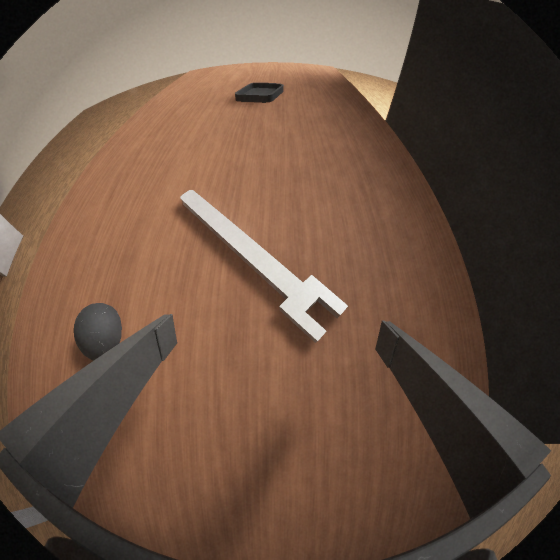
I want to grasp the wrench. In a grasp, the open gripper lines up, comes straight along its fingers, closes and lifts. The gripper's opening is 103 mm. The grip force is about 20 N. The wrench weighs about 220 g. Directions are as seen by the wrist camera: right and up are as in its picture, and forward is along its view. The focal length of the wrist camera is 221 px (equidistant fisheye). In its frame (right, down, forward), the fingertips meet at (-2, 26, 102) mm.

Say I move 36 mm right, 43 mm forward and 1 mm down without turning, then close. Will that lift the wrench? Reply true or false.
false
